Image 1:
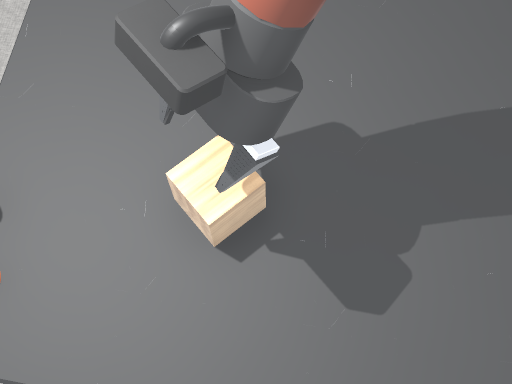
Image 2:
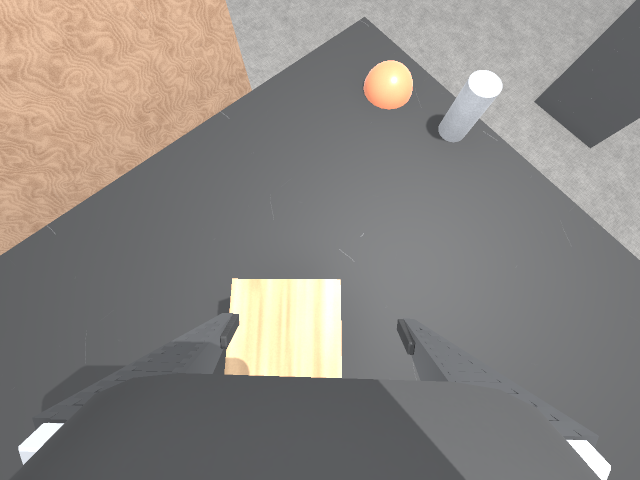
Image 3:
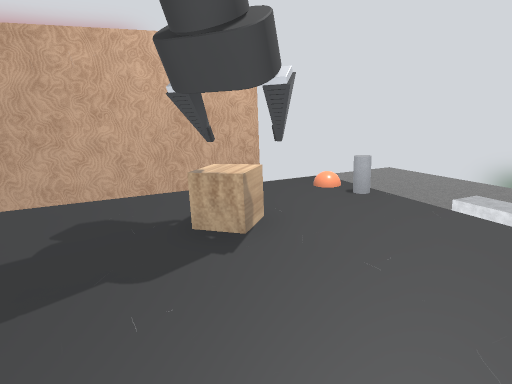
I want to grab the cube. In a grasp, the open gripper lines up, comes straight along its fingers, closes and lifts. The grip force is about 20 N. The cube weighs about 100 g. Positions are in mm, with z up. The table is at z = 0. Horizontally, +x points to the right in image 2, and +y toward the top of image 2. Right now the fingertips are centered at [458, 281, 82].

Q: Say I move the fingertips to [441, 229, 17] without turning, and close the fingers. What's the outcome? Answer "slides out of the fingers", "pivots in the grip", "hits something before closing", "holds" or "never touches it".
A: never touches it

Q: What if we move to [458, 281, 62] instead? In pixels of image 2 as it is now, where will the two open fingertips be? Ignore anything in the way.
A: [250, 318] and [385, 323]

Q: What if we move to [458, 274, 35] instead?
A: [261, 332] and [375, 336]
